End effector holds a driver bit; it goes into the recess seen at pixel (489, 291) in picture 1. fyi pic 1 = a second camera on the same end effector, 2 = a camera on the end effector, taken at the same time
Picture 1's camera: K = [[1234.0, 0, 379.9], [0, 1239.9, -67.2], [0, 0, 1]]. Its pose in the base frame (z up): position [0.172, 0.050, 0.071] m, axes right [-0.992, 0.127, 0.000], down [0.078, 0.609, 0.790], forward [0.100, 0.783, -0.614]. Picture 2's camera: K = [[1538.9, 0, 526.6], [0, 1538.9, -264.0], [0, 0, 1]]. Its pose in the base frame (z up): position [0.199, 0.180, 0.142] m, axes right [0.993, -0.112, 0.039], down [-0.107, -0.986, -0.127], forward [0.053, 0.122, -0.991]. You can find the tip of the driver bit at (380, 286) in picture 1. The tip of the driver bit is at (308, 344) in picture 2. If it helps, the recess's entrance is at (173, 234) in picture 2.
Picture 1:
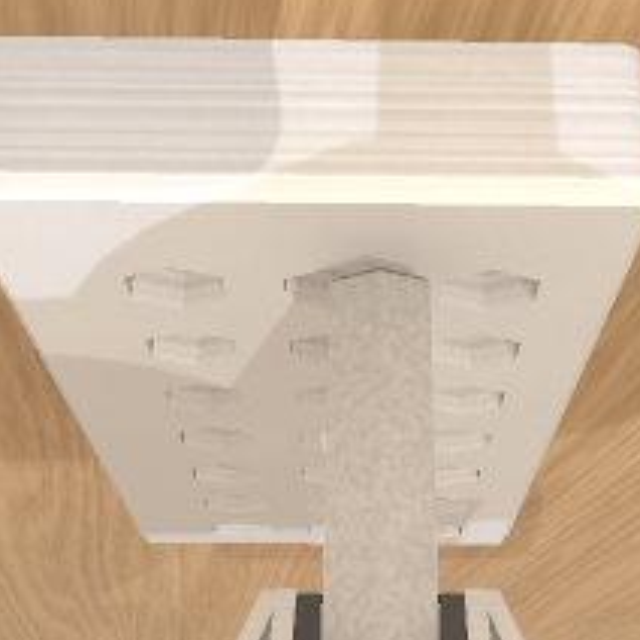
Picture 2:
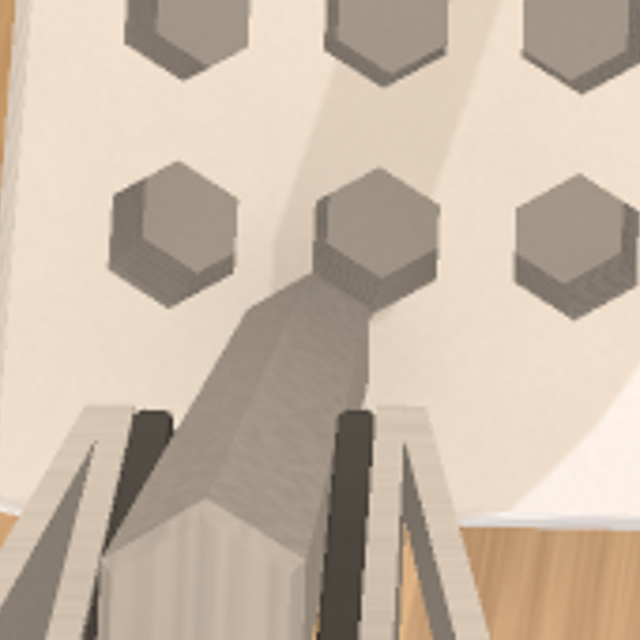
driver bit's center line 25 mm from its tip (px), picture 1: (380, 610)
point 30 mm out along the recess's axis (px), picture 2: (65, 344)
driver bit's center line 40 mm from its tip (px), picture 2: (216, 583)
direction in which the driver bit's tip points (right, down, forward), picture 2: [-0.04, 0.13, 0.99]
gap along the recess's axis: 0.0023 m
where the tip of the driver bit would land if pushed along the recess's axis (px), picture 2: (311, 335)
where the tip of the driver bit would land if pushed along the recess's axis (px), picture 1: (380, 261)

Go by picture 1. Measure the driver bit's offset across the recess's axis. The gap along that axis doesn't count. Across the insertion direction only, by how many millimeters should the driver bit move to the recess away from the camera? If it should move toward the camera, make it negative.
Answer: +7.4 mm

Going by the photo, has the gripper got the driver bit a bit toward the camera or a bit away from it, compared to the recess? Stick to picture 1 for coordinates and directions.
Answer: A bit toward the camera, 7.4 mm.

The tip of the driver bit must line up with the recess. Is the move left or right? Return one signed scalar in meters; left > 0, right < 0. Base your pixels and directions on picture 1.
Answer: -0.0098

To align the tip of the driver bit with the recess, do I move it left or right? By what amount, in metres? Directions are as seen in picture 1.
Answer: right, 0.0098 m

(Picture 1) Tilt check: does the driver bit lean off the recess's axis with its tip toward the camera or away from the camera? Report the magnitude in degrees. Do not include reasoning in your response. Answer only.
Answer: 0.0 degrees

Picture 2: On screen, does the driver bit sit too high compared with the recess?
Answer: No

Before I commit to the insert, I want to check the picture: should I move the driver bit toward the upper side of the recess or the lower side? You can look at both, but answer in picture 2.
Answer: Move it toward the upper side in the picture.
